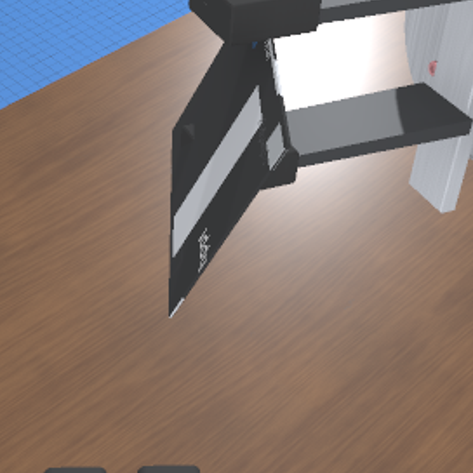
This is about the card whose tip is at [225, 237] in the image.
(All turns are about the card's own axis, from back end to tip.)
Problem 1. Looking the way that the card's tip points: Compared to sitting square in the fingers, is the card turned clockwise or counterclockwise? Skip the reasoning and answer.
counterclockwise
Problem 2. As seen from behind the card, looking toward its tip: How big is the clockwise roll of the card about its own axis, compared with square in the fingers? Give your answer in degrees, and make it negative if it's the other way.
-25
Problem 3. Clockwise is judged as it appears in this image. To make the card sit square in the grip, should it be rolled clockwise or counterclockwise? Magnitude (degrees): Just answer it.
counterclockwise, 25 deg
